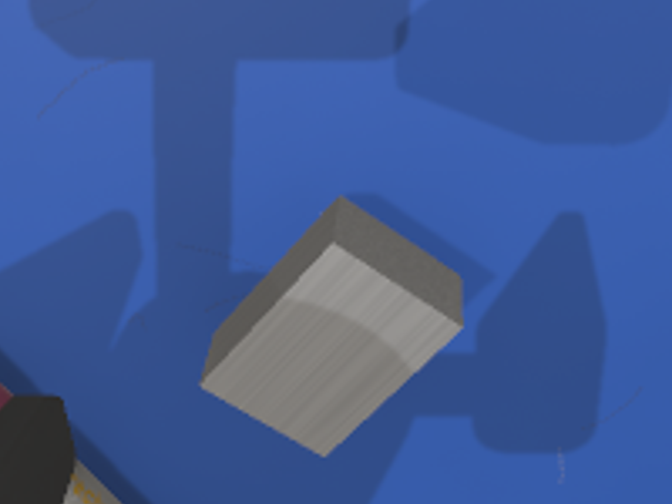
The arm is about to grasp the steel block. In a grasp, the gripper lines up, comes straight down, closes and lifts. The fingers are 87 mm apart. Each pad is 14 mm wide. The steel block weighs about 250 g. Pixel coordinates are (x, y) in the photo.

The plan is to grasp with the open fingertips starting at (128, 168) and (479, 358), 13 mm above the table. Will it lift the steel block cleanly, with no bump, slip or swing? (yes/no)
yes
